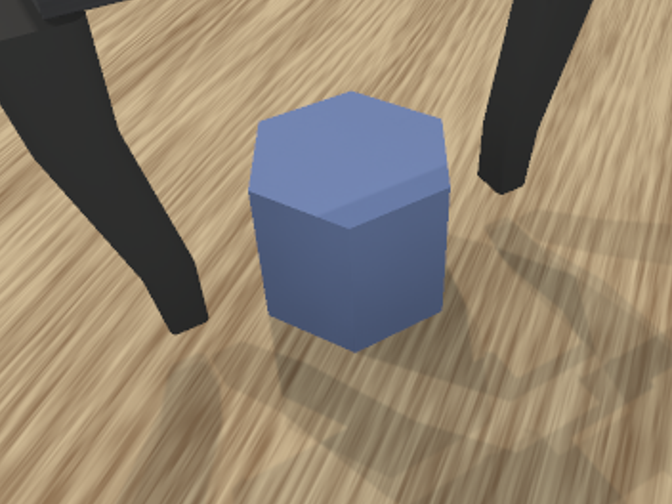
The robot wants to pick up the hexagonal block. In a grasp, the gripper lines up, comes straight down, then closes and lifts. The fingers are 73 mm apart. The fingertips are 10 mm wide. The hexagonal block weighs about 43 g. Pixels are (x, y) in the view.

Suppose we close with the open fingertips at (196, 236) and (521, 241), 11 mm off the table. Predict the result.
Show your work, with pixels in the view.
Way in: clear.
The fingers overlap it by 25 mm from their tips.
Width at the pads: 38 mm
Once gripped, the pads press on it head-on.
Weight: about 43 g
Center of mass: (353, 219), 1 mm horizontally from the middle of where it's gripped
The pads can hold that.
Answer: It's held firmly, and lifts cleanly.
